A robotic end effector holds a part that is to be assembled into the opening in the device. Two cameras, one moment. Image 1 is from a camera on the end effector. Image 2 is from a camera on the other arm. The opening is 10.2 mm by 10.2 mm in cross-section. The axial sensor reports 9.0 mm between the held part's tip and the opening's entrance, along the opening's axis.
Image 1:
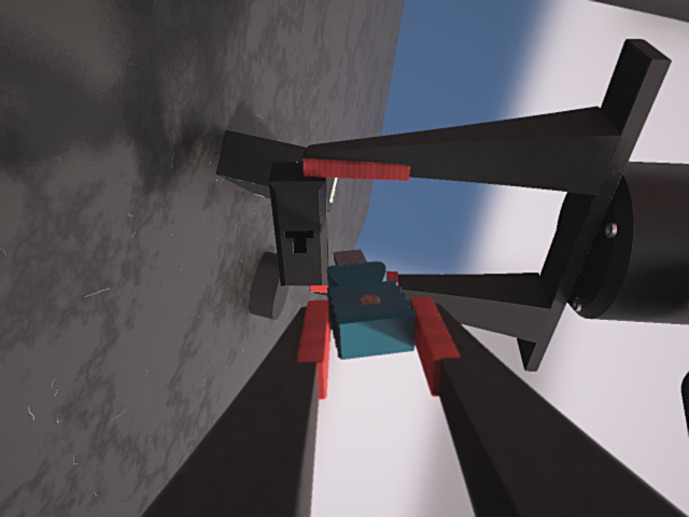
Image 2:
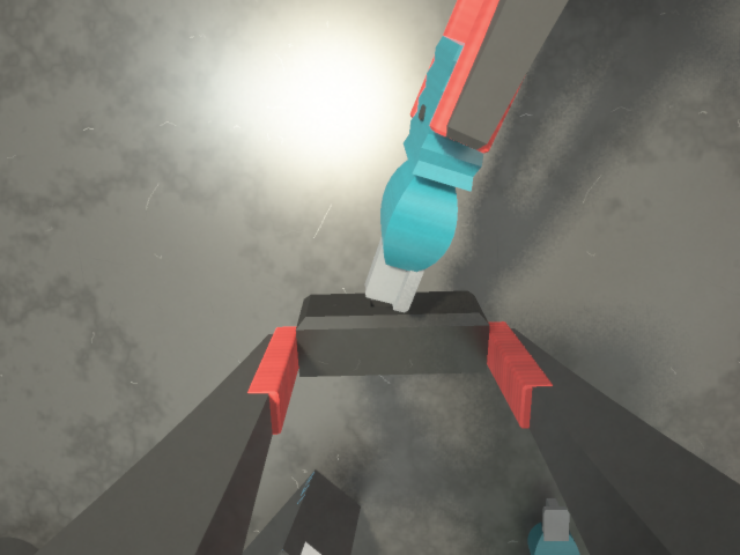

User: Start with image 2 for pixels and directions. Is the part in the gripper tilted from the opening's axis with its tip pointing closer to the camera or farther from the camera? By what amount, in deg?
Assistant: 7.0° farther

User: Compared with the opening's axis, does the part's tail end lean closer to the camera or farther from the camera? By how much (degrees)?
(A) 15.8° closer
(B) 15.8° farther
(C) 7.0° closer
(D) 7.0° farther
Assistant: C

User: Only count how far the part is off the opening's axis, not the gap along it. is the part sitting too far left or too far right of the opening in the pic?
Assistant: too far left

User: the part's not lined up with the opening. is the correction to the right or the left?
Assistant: to the right

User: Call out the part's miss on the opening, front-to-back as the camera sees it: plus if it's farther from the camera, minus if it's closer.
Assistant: -18 mm

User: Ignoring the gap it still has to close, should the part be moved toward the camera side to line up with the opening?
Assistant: No

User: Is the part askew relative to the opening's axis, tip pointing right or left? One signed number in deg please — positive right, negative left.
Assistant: -18.6
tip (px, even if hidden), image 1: (347, 262)
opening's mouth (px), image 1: (299, 242)
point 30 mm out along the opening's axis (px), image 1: (293, 299)
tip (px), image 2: (384, 297)
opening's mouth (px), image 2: (390, 302)
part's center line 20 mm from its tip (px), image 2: (414, 218)
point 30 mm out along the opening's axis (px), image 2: (389, 189)
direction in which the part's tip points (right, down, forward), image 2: [-0.30, 0.83, 0.48]
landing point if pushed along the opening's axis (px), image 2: (384, 332)
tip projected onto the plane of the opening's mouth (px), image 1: (346, 246)

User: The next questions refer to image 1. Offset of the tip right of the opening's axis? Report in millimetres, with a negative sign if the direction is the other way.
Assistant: 18

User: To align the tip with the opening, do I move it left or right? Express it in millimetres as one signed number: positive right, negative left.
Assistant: -18
